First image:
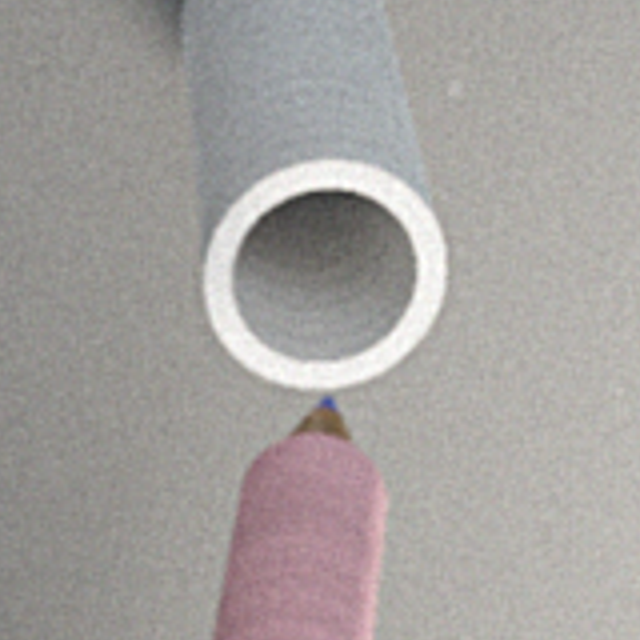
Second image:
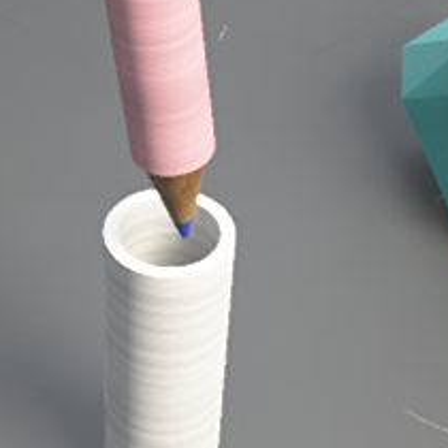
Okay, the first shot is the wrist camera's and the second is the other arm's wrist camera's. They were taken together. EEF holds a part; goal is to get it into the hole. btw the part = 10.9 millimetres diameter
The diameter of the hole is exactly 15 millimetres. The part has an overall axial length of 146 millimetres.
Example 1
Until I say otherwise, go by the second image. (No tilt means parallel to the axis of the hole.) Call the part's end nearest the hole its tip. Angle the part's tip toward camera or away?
toward
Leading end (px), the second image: (184, 235)
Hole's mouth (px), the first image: (324, 277)
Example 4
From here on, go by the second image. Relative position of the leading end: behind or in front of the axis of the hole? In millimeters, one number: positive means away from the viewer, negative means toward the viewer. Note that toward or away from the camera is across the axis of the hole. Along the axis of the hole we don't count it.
-7.3
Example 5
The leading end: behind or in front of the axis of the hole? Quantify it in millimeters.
In front, 7.3 mm
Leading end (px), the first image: (327, 402)
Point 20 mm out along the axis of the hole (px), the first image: (343, 393)
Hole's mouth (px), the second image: (169, 231)
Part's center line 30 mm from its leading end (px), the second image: (160, 60)
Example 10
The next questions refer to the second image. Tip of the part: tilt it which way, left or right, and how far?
8° to the left
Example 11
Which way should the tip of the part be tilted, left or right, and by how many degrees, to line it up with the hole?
Left, 8 degrees
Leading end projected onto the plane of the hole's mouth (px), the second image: (183, 267)
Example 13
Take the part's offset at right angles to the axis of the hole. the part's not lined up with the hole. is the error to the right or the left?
to the right
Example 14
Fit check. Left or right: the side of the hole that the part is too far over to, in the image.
Right
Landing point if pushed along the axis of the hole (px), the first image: (321, 366)
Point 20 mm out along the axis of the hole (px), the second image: (173, 121)
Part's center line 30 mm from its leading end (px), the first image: (298, 595)
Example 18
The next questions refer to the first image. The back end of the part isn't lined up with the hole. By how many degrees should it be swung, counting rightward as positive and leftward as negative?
+8°
